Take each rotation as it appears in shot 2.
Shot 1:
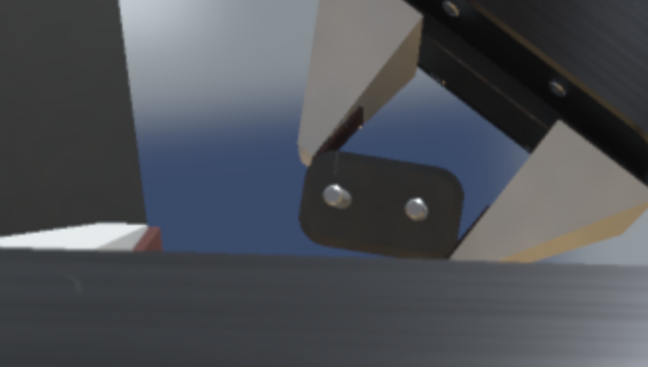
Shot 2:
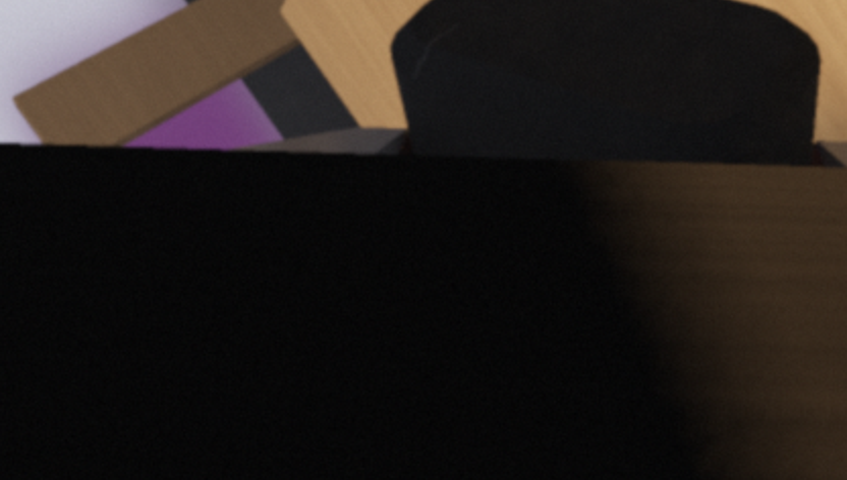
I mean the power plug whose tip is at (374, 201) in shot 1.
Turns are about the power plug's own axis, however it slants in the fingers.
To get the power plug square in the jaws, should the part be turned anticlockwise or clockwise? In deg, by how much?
29 deg anticlockwise

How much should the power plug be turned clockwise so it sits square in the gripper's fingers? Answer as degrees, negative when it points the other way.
-29
